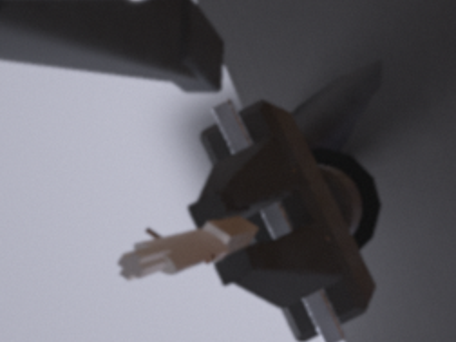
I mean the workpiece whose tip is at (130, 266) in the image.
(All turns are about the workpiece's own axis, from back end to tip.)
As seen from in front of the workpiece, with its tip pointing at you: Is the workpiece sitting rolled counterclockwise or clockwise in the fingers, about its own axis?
Counterclockwise
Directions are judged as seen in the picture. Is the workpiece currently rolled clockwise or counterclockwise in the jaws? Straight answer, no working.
Counterclockwise
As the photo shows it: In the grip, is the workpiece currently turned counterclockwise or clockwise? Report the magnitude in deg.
Counterclockwise, 31°
